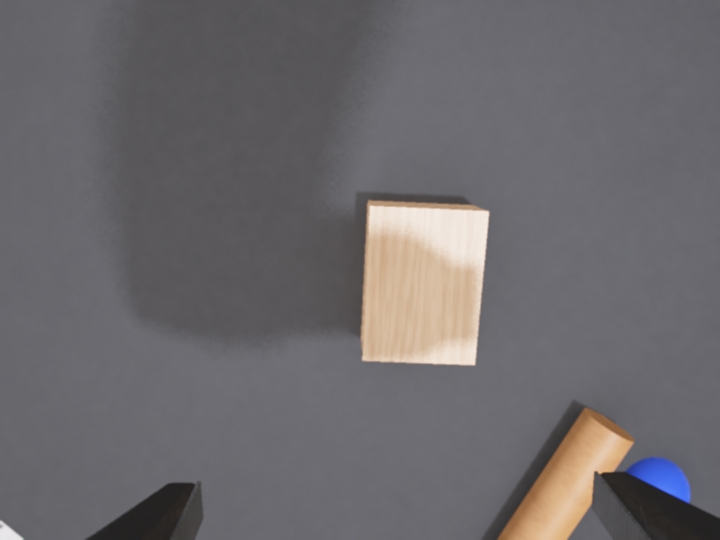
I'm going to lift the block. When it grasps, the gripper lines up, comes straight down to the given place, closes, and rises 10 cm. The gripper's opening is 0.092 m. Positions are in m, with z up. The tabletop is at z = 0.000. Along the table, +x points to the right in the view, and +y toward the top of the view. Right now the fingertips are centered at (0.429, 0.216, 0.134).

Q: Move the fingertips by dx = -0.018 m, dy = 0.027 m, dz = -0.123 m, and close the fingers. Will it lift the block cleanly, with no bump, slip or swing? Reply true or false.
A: false

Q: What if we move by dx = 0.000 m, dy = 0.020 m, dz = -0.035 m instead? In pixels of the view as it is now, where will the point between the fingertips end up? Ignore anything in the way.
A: (388, 361)

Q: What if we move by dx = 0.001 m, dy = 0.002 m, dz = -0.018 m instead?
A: (397, 446)

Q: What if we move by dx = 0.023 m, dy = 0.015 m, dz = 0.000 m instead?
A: (500, 433)
